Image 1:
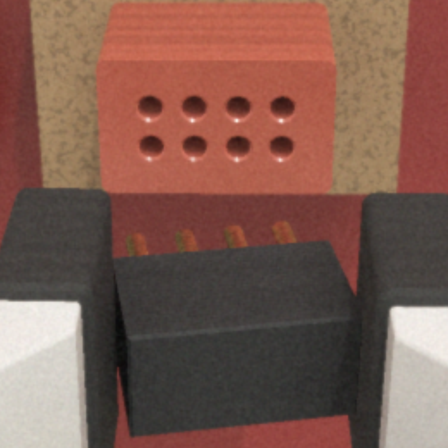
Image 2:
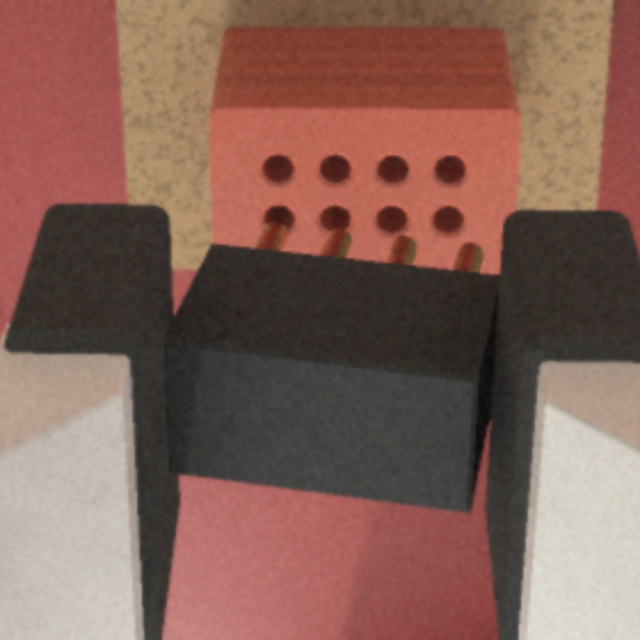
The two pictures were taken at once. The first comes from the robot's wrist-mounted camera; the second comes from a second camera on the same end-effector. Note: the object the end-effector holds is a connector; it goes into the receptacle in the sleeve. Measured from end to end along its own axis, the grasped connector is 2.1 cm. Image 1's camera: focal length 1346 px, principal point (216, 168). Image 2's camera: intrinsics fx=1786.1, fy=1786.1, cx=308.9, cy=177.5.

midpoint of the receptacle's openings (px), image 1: (216, 128)
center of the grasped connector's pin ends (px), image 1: (208, 256)
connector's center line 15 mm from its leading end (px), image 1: (234, 339)
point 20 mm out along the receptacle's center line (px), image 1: (212, 213)
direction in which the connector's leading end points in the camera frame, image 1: [-0.17, -0.46, 0.87]
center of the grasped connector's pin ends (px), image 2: (371, 271)
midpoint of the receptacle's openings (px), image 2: (364, 195)
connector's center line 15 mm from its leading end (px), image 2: (334, 378)
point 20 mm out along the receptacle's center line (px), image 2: (365, 315)
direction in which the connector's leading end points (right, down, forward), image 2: [0.21, -0.45, 0.87]
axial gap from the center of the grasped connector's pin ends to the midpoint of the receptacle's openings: 21 mm
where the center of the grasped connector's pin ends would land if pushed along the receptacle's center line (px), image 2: (369, 150)
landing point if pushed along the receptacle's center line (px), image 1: (213, 163)

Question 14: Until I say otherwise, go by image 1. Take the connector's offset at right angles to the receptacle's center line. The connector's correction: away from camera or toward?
Toward the camera.

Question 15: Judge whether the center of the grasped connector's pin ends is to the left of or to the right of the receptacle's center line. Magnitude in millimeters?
0 mm

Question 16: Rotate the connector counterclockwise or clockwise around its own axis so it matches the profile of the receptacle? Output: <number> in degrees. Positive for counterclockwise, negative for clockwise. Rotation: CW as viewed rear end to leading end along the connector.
1

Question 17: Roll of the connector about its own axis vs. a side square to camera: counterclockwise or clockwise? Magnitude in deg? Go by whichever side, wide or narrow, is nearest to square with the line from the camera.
15° clockwise

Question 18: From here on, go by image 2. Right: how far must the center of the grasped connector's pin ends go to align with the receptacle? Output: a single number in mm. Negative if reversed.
-1

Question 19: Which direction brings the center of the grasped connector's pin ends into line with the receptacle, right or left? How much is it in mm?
1 mm left

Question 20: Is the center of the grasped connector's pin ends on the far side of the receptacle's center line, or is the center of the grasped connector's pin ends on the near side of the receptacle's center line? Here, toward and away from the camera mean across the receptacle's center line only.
near side

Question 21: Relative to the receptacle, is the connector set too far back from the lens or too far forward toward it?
Too far forward toward the lens, 5 mm.
